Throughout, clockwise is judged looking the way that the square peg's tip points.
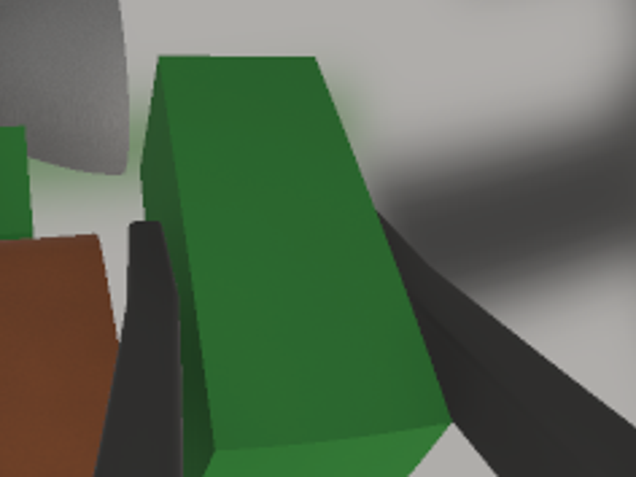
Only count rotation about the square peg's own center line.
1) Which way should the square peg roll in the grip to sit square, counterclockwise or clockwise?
counterclockwise
